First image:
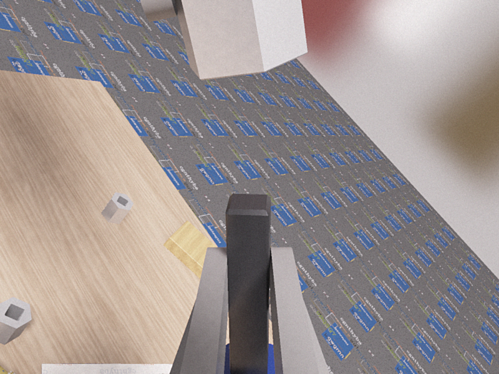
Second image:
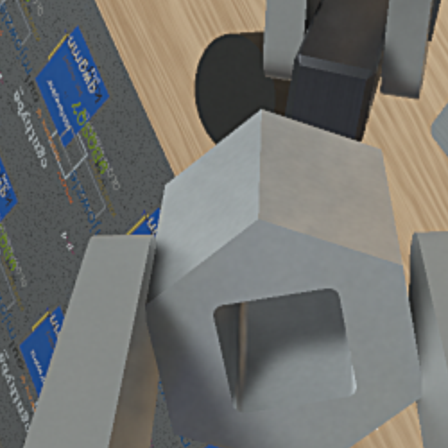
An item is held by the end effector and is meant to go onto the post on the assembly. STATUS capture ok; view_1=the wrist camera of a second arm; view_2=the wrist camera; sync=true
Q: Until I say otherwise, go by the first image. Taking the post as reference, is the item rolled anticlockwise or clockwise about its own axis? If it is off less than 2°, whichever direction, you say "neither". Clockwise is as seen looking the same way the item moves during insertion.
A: Anticlockwise
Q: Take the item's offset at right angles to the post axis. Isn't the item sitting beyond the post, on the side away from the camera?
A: No
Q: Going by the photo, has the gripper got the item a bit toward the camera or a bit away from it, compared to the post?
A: A bit toward the camera, 1.4 mm.
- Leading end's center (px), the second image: (284, 221)
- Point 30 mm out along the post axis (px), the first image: (248, 61)
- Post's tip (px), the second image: (327, 102)
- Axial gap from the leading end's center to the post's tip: 30.3 mm
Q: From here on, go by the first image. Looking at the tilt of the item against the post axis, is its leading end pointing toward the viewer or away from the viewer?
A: Away
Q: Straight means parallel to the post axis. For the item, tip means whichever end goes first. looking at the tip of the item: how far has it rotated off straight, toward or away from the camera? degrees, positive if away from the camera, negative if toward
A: +4°
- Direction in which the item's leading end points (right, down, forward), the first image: [0.18, 0.87, 0.46]
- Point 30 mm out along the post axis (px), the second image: (281, 232)
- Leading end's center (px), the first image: (246, 61)
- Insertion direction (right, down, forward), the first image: [0.01, 0.91, 0.41]
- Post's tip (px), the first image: (248, 201)
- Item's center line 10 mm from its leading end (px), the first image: (236, 6)
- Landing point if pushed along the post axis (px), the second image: (330, 91)
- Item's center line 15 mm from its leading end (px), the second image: (285, 304)
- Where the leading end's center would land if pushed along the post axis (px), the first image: (247, 204)
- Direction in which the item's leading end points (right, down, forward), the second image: [-0.01, -0.33, 0.95]
